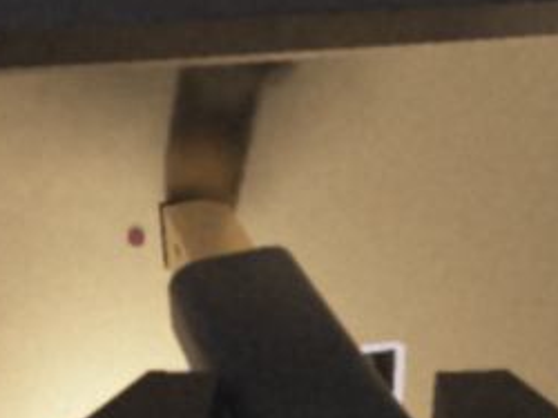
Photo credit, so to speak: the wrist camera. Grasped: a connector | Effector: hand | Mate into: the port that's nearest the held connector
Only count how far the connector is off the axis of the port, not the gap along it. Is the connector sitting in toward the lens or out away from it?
in
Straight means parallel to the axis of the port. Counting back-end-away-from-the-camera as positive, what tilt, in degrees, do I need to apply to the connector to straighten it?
-3.1 degrees
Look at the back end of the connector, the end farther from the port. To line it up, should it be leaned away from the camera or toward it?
Toward it
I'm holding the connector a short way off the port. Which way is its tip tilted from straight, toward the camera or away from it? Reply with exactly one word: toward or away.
toward
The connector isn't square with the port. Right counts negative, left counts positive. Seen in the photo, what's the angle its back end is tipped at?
-12.4°
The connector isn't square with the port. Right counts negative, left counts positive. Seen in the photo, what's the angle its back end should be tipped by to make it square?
12.4°
